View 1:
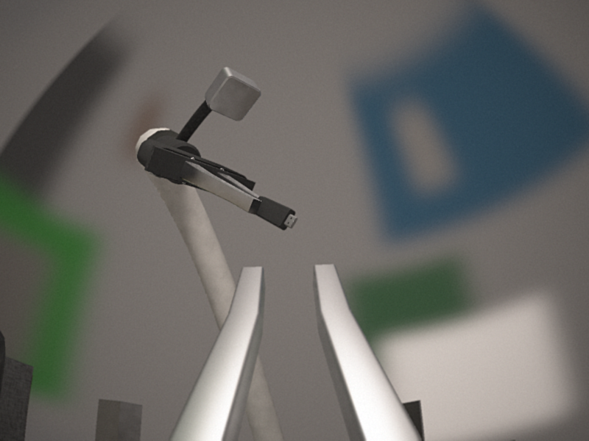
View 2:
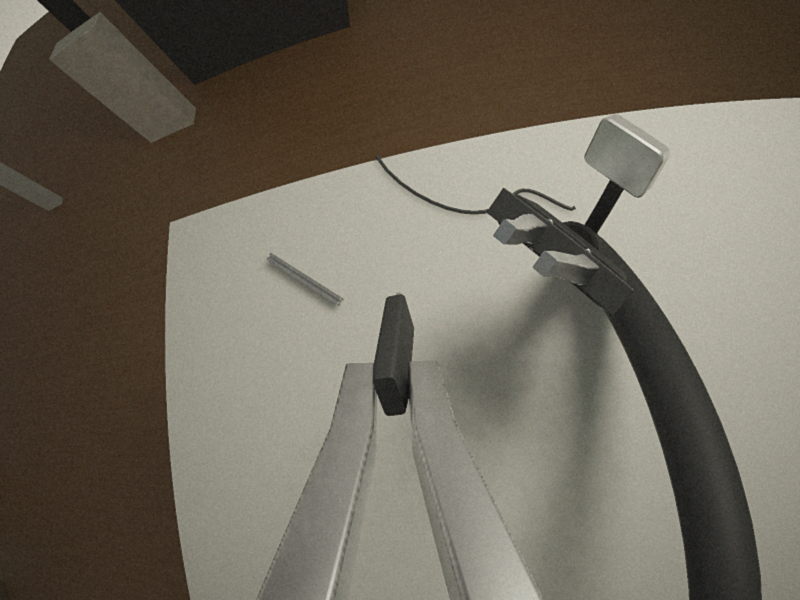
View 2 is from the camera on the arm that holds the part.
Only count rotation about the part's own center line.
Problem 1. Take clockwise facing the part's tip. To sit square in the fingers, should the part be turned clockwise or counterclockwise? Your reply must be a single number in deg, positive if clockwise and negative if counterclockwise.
-13
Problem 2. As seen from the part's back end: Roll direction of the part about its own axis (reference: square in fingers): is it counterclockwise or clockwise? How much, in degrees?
13° counterclockwise
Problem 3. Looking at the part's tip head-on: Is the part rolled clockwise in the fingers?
yes
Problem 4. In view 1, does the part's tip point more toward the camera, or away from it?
toward
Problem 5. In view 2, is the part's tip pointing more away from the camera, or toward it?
away
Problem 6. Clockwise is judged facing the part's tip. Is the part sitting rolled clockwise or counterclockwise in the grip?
clockwise
